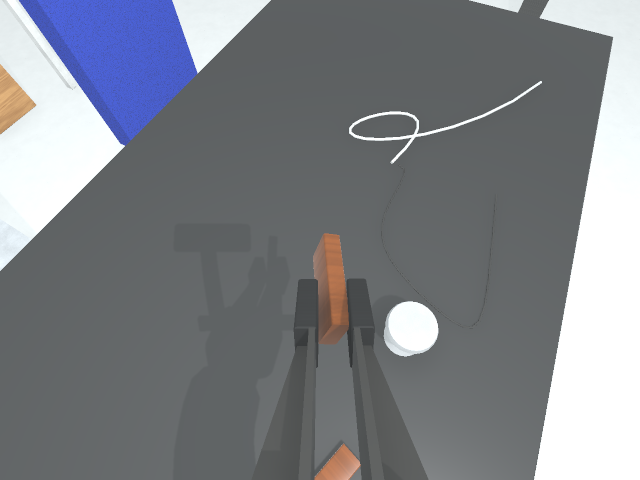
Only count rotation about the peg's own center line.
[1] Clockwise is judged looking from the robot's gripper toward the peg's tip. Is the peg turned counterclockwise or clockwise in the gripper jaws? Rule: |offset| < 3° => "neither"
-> clockwise
